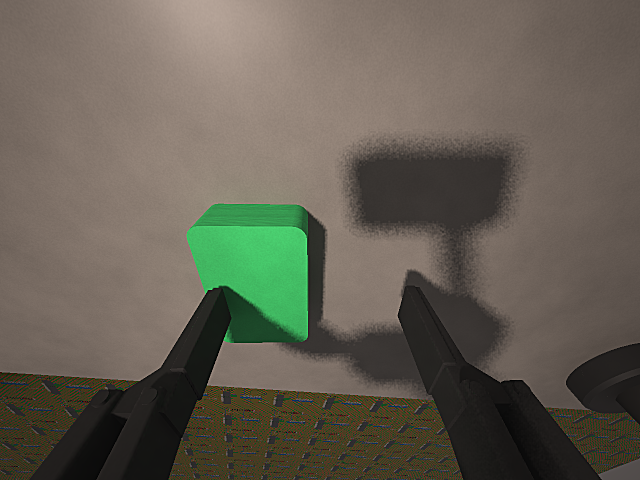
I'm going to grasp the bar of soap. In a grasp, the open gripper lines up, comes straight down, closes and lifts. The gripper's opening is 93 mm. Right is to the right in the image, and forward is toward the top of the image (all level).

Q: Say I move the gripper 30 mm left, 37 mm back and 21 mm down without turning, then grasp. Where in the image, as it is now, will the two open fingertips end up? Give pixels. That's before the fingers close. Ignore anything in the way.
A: (204, 318) and (339, 316)

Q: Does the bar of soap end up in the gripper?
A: Yes
